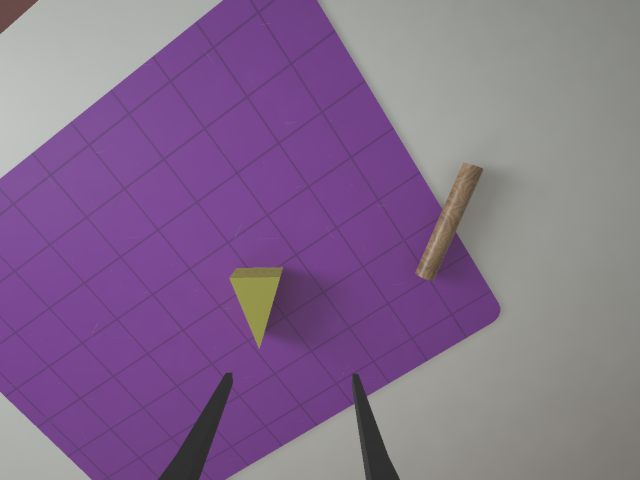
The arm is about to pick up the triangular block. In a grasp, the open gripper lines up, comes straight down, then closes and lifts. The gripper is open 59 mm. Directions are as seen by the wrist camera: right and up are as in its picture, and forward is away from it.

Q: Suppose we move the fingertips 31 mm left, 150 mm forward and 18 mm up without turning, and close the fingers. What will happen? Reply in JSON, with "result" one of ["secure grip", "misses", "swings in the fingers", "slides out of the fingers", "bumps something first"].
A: {"result": "secure grip"}

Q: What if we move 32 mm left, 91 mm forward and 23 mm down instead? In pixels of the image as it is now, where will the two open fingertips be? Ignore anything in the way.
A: (222, 359) and (299, 360)

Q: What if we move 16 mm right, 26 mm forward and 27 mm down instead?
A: (272, 406) and (375, 406)

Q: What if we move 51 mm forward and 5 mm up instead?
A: (253, 338) and (344, 339)

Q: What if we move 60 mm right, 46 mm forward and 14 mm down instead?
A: (347, 369) and (440, 370)

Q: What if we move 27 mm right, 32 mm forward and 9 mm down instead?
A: (292, 371) and (392, 372)

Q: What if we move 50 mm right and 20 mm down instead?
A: (333, 418) and (451, 419)

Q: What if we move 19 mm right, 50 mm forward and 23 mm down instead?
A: (282, 382) and (374, 383)

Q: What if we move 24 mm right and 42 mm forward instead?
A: (289, 350) and (384, 351)
